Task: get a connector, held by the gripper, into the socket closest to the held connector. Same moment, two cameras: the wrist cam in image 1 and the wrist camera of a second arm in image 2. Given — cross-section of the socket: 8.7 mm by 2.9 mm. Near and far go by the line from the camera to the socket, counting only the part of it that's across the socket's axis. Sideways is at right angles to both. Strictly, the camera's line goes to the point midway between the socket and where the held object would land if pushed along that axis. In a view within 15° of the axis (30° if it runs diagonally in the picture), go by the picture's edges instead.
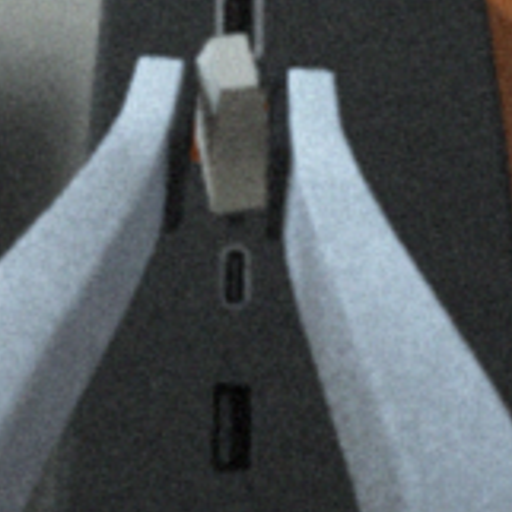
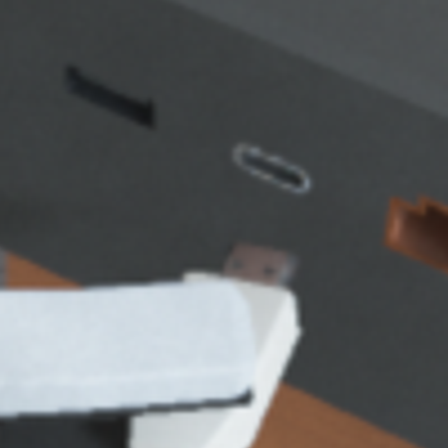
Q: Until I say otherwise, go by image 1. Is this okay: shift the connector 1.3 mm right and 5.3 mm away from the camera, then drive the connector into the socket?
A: No. That move goes the wrong way. Swing the connector's tail end 7° towards the camera, pivoting on its leading end. Twist it 11° clockwise, as seen from its tail end. Shift the connector 1.3 mm right and 5.3 mm towards the camera. Then slide it straight in.
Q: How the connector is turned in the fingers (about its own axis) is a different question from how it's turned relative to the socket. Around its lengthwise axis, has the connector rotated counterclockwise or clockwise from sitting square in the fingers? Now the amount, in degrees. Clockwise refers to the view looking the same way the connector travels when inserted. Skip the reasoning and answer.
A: Counterclockwise, 14°
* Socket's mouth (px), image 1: (234,276)
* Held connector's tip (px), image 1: (230,203)
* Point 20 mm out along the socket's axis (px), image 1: (240,213)
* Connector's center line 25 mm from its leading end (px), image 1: (232,82)
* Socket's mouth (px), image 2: (271,168)
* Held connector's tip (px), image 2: (265,253)
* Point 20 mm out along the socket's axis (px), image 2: (187,290)
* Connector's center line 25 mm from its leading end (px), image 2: (181,432)
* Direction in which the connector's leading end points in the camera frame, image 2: [0.31, -0.56, 0.77]
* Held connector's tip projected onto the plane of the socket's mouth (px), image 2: (313,180)
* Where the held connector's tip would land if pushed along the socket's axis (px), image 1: (228,242)
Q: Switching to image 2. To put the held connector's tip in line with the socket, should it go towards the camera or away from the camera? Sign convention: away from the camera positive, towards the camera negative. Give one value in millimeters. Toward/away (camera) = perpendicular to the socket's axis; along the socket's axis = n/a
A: 2.6
